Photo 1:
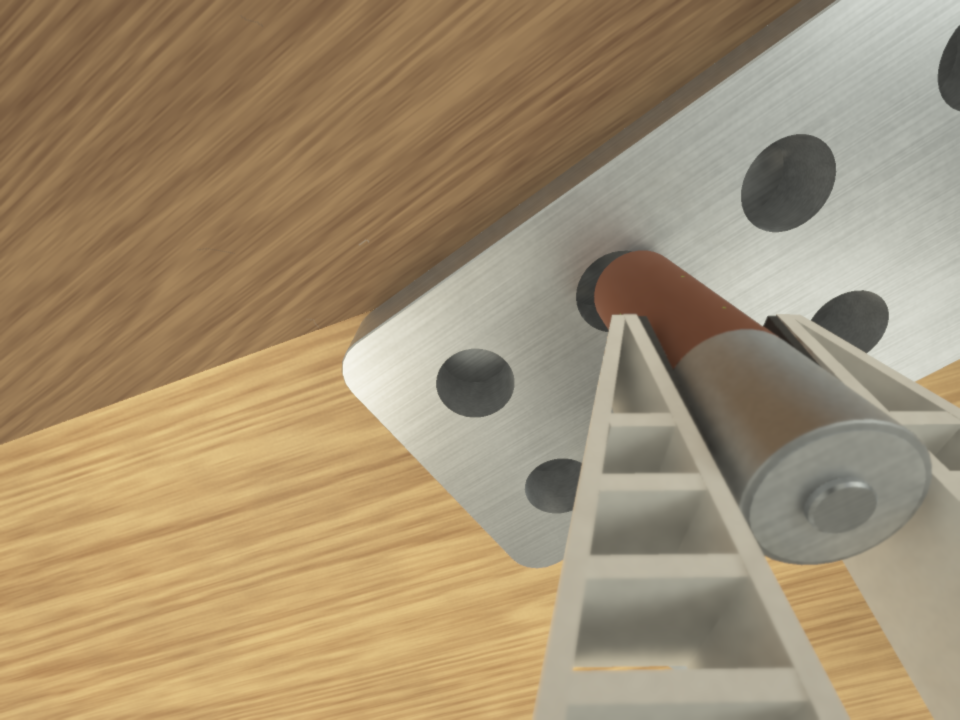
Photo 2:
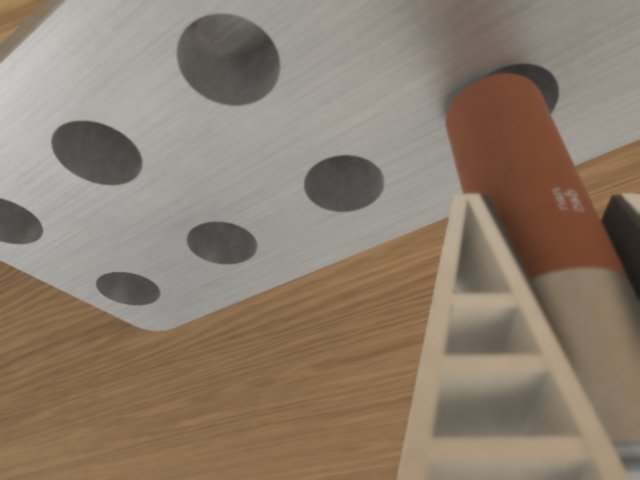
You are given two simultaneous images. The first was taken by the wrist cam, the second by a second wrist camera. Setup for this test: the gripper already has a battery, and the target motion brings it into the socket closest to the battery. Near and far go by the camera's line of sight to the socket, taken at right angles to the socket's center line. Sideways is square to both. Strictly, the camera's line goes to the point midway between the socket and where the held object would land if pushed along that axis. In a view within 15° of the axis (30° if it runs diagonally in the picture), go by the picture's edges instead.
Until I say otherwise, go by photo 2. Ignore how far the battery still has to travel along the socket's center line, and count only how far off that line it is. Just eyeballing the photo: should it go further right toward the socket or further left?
It should go further right.
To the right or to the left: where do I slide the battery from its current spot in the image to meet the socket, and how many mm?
To the right, 3.2 mm
